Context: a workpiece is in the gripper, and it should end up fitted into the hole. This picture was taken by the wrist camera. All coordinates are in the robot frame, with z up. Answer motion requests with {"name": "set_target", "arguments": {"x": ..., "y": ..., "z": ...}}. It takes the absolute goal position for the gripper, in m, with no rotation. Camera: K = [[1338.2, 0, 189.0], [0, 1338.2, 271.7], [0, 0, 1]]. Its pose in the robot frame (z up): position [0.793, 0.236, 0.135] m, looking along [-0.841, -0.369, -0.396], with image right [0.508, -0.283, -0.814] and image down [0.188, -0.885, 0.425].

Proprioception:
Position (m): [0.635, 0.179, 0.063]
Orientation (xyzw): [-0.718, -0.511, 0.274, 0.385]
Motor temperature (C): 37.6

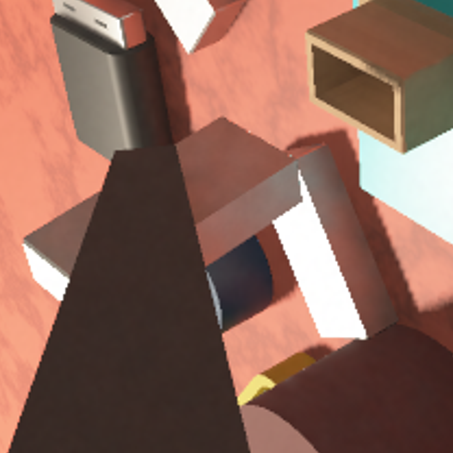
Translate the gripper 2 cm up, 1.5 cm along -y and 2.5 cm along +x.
{"name": "set_target", "arguments": {"x": 0.660, "y": 0.164, "z": 0.083}}
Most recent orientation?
[-0.718, -0.511, 0.274, 0.385]
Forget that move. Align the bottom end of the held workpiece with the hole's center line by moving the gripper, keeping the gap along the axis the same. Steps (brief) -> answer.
Now at [0.635, 0.179, 0.063]
Move by [0.003, 0.004, 0.000]
x: 0.635 + 0.003 = 0.638
y: 0.179 + 0.004 = 0.183
z: 0.063 + 0.000 = 0.063
So: {"name": "set_target", "arguments": {"x": 0.638, "y": 0.183, "z": 0.063}}
